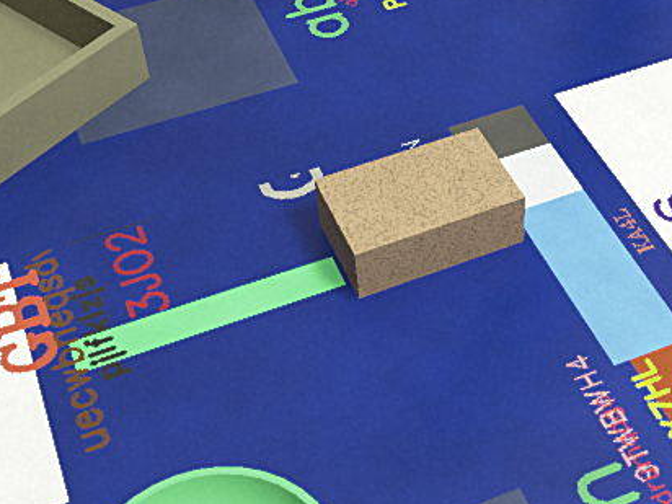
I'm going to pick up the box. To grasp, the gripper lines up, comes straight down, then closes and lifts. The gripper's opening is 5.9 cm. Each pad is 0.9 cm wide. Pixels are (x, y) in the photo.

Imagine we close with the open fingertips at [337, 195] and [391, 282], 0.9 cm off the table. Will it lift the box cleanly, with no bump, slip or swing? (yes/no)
yes
